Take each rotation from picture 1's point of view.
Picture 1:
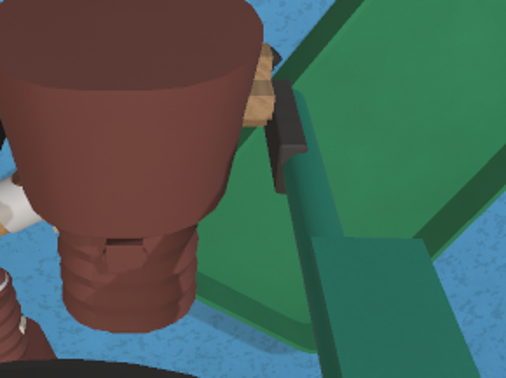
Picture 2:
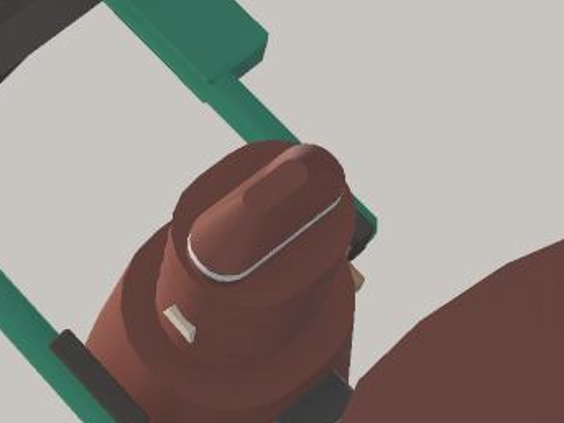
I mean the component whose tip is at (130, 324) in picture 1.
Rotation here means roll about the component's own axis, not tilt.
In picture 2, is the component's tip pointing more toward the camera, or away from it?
toward
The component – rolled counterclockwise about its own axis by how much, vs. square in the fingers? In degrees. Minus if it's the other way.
2
